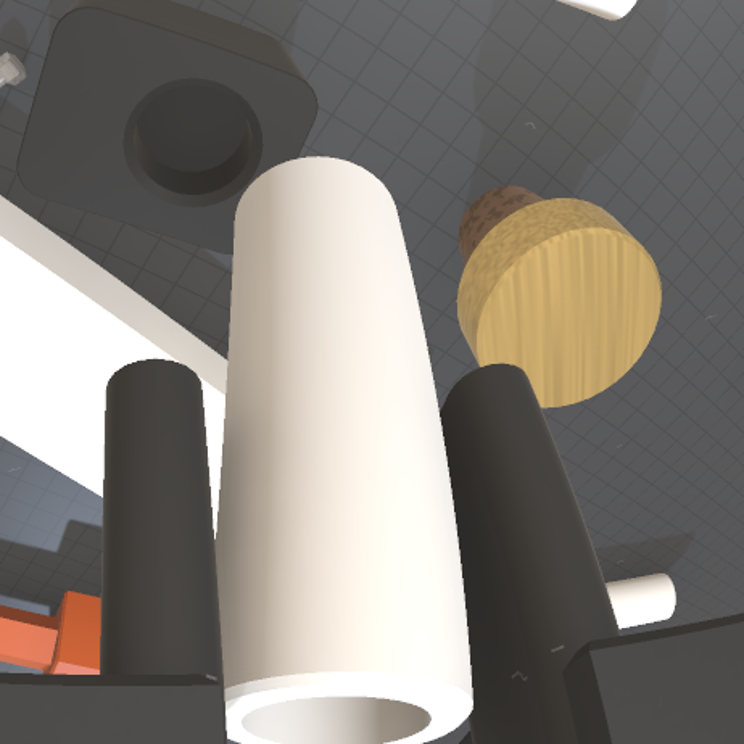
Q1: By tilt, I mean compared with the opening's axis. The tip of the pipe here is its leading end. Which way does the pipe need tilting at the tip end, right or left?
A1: Left

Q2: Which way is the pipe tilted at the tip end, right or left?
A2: Right

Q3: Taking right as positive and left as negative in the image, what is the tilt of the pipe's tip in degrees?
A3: 7°

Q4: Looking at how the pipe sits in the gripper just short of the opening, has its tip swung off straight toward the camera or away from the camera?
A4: Its tip has swung 9° toward the camera.

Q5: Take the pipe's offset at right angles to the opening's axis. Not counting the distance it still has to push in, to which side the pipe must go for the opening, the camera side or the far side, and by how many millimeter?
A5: To the far side, 2 mm.

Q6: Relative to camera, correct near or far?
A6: Far

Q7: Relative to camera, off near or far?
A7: Near

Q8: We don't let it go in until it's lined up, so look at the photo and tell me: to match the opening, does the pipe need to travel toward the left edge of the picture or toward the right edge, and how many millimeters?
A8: Toward the left edge, 15 mm

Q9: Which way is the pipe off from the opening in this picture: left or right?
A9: right
